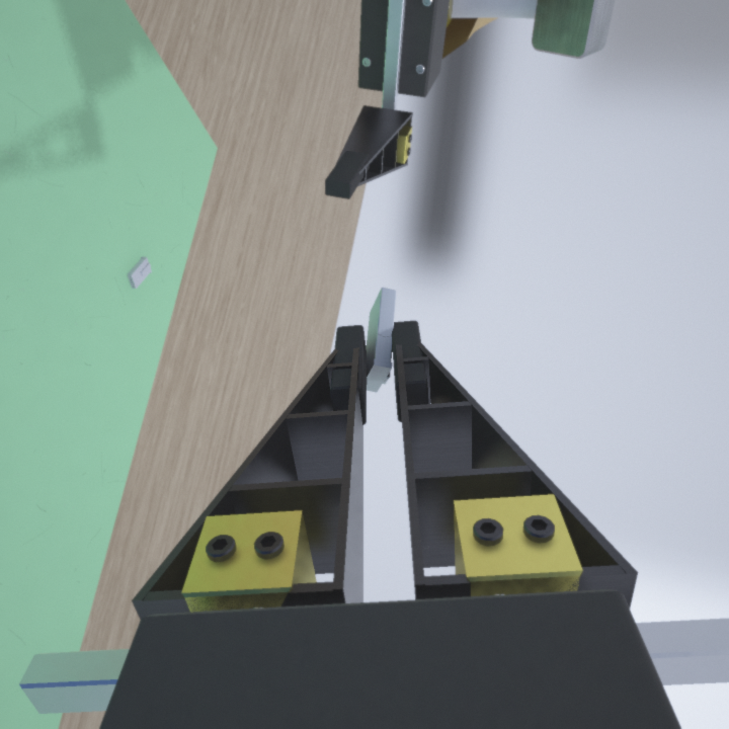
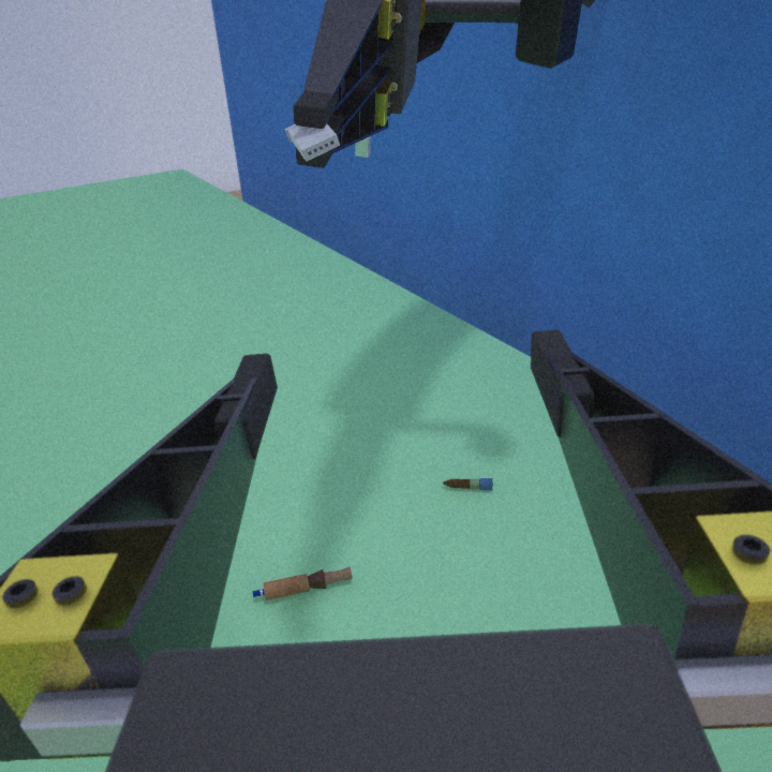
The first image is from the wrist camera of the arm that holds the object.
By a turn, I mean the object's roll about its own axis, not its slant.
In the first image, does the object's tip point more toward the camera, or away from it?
away

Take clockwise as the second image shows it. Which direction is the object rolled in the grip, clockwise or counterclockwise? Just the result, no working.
counterclockwise
